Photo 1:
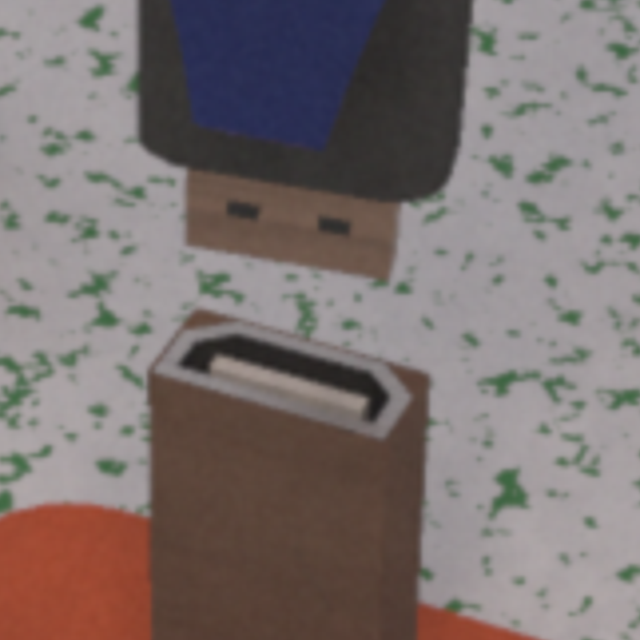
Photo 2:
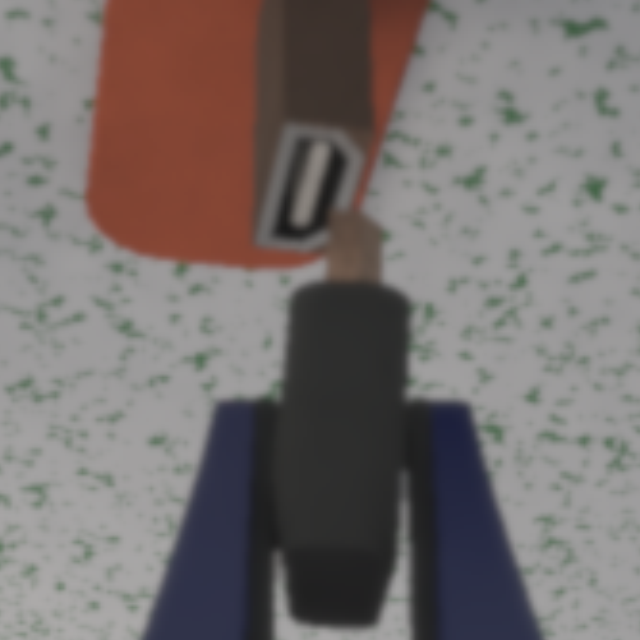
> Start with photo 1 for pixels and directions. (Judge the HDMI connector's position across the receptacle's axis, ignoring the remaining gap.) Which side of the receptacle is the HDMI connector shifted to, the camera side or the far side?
The far side, 4 mm.

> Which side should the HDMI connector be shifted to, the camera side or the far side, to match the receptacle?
The camera side, 4 mm.

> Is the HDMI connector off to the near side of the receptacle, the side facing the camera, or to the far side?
far

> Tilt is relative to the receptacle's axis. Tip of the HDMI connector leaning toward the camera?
No

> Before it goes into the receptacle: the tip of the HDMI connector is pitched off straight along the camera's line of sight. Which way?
Away from the lens

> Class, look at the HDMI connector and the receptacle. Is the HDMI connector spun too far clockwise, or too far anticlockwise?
anticlockwise

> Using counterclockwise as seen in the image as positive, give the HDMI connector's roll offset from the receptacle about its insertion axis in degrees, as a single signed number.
11.4
